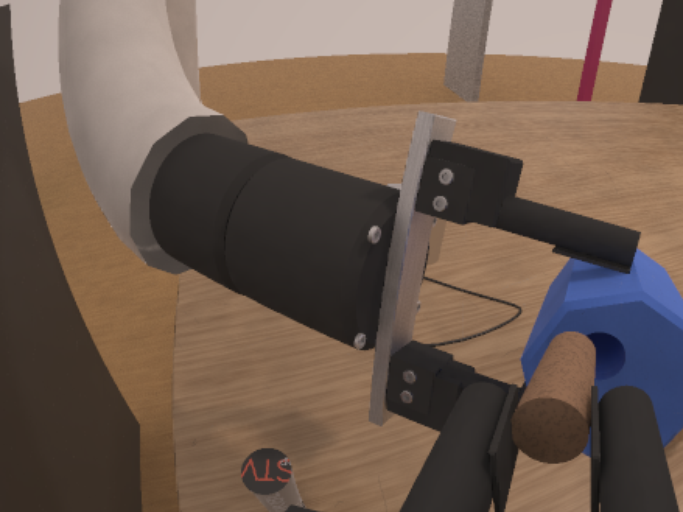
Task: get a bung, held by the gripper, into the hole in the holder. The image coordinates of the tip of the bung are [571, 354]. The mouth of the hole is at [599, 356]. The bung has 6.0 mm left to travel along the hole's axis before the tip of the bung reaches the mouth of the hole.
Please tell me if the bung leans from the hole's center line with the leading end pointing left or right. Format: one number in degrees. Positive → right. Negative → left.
3

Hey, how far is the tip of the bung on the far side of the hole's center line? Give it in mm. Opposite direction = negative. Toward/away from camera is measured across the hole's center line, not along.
-2.7

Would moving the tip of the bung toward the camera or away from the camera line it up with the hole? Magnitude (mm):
2.7 mm away

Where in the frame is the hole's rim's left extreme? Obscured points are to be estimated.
[573, 354]

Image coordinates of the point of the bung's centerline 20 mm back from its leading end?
[560, 392]

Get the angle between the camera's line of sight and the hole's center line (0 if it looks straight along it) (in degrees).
23

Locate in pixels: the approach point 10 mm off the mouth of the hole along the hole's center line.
[599, 373]

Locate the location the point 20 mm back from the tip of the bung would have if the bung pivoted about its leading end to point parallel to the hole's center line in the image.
[566, 393]

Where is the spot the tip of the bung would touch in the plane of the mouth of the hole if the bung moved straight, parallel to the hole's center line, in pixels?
[573, 344]
